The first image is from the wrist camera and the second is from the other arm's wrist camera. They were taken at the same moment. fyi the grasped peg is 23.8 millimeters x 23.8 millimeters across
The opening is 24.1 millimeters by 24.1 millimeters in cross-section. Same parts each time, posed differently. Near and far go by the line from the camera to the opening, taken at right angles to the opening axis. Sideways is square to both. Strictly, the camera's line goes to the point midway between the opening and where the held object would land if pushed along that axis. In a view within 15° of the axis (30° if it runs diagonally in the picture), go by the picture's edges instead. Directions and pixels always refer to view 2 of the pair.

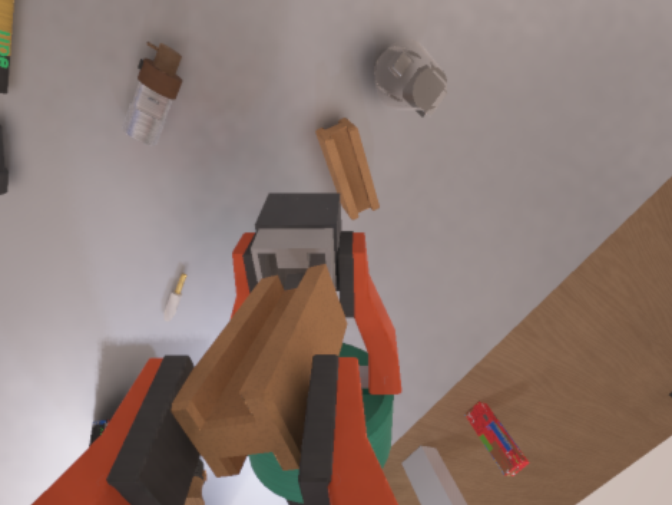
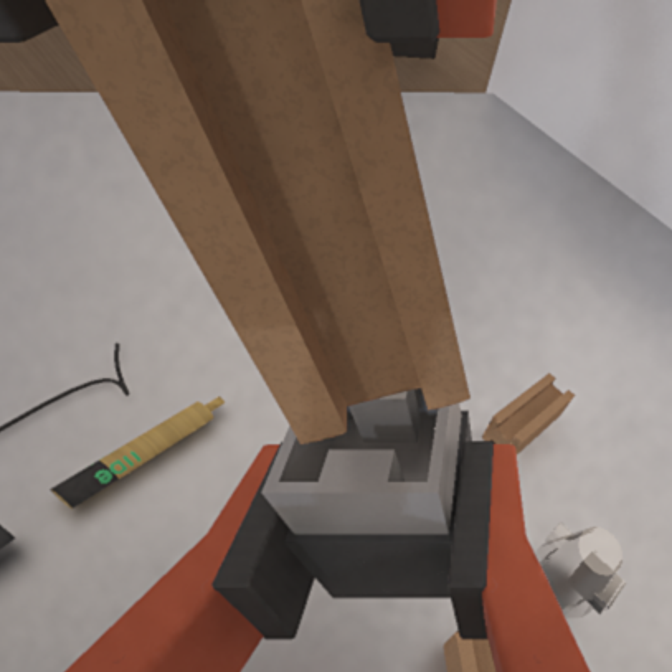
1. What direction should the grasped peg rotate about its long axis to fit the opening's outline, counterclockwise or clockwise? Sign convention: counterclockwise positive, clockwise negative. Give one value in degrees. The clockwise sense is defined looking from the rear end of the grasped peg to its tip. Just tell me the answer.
-17
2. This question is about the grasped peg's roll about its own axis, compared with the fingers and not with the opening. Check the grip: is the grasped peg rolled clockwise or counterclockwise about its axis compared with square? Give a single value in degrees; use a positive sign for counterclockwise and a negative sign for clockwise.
16
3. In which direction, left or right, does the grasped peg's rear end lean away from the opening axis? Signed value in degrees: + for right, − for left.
-2

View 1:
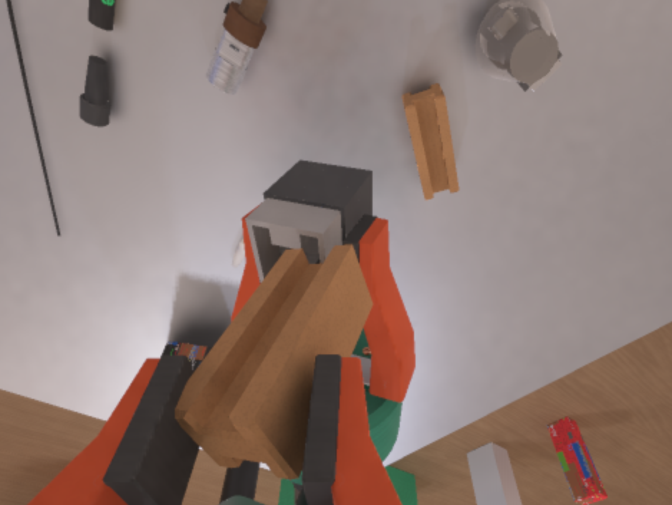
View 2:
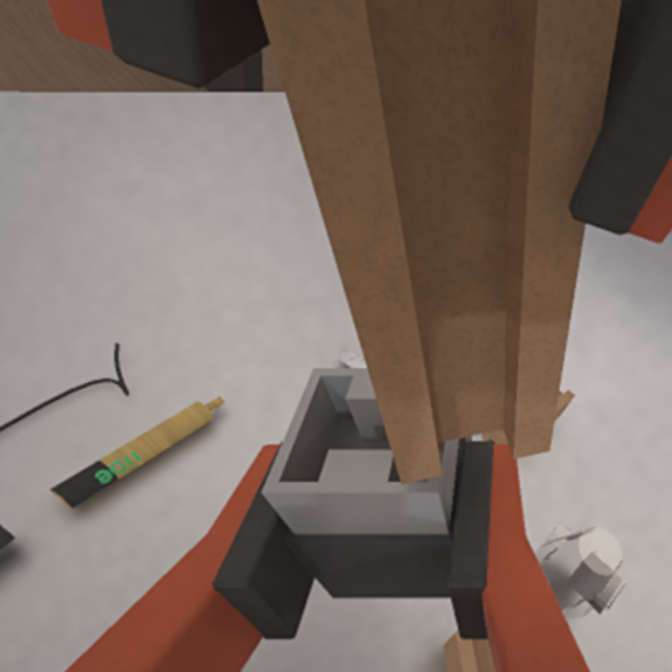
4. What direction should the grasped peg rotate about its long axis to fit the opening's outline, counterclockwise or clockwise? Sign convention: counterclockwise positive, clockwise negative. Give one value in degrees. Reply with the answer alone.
-16
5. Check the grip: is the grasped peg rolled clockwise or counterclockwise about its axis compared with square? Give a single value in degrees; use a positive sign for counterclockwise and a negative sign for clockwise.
17
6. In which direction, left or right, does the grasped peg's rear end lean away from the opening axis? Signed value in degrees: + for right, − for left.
2

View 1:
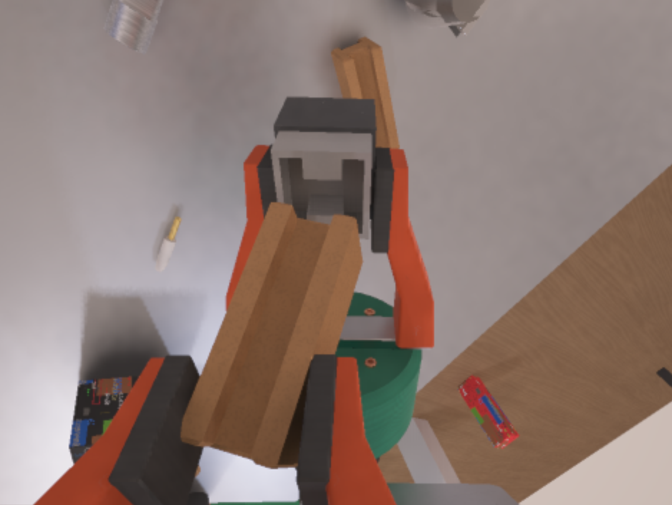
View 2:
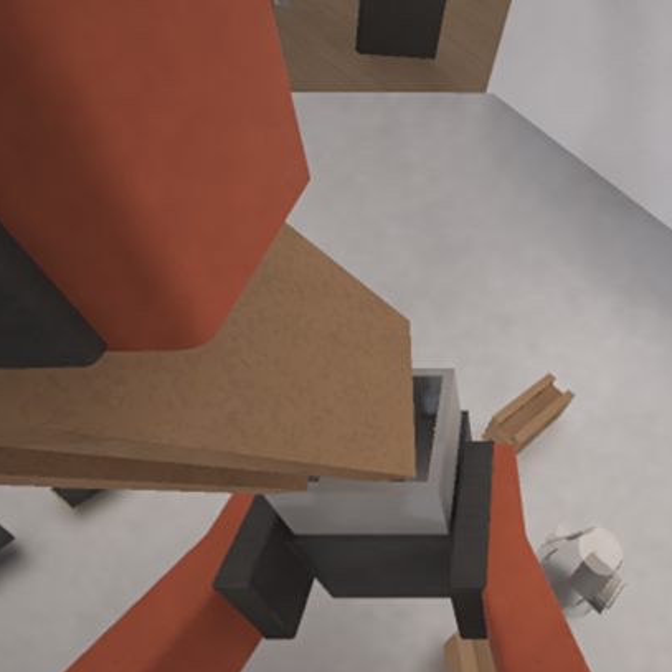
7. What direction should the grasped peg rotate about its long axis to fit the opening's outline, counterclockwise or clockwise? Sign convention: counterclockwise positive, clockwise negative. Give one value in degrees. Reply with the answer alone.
-2
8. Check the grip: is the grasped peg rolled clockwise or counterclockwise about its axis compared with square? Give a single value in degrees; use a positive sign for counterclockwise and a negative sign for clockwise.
4
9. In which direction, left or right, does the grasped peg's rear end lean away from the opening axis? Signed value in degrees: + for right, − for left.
-26

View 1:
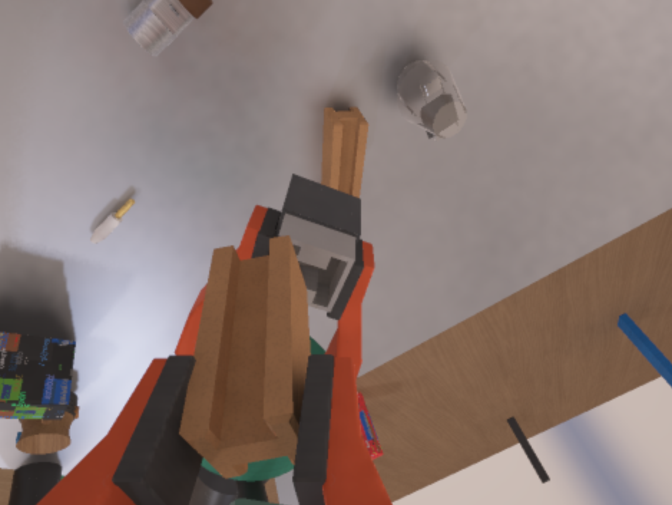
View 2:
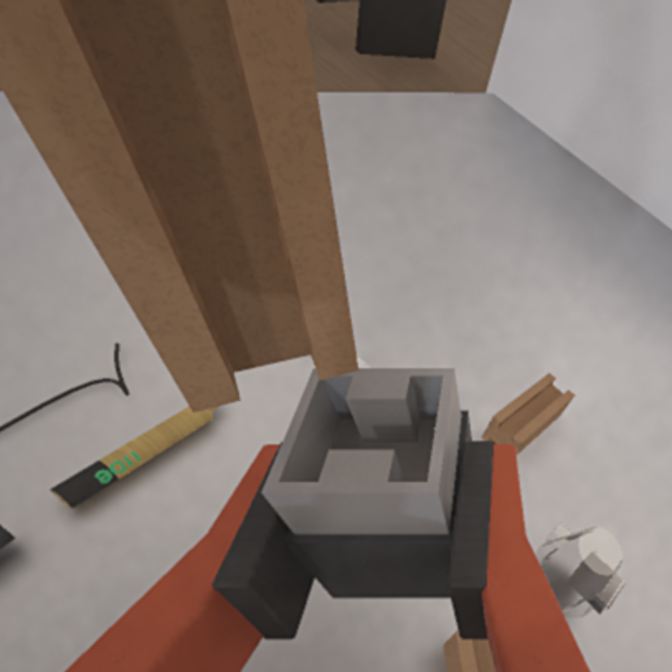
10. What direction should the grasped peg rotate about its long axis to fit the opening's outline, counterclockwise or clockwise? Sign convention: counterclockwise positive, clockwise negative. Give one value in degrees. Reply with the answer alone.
-29
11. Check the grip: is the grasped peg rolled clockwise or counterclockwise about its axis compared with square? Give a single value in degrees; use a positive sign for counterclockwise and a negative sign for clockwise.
7
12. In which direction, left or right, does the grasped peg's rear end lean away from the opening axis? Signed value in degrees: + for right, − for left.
7
